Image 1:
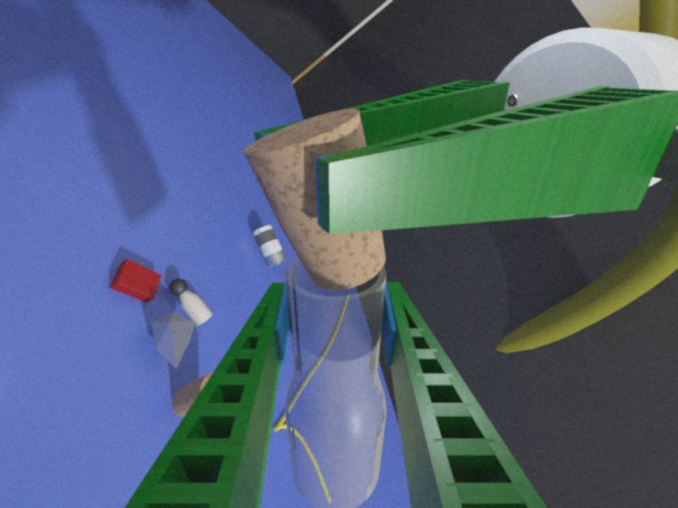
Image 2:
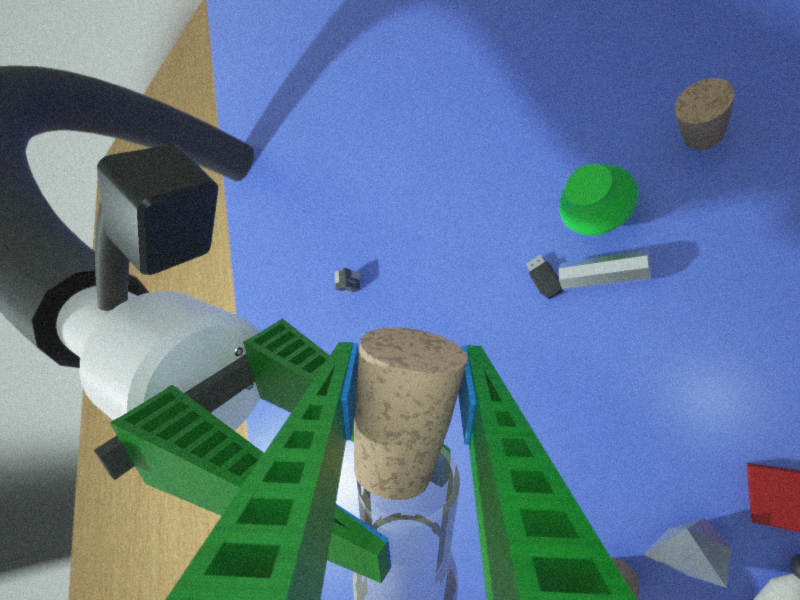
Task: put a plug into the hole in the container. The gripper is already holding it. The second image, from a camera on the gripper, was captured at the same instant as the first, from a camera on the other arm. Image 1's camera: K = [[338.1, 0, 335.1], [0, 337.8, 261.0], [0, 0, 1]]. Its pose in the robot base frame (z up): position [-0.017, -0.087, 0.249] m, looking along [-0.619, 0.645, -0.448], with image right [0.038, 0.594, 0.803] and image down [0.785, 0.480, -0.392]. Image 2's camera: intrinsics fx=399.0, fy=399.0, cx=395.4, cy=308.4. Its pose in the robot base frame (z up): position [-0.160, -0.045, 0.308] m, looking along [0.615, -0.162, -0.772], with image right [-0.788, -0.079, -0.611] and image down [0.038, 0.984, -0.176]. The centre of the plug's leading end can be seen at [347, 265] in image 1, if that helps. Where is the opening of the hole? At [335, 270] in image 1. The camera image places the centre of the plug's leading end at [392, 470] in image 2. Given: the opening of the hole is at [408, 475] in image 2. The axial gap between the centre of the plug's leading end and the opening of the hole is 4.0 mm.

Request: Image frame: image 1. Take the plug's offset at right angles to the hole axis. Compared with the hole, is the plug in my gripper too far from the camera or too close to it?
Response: It's too close to the camera.
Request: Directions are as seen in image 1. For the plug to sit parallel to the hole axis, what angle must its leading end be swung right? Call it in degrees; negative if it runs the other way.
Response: -17
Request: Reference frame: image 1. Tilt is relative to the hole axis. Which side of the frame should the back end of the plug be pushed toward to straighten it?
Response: Right
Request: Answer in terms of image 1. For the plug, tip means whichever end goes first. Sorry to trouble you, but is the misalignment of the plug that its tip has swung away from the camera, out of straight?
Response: Yes
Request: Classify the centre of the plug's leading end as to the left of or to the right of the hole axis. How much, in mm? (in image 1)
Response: right, 4 mm
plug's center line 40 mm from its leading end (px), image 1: [302, 137]
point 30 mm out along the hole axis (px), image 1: [335, 179]
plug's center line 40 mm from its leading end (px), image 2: [412, 353]
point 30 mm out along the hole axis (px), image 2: [409, 408]
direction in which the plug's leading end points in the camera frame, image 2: [-0.15, 0.94, 0.30]
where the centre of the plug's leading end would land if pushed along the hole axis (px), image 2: [392, 478]
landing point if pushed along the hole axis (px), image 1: [347, 276]
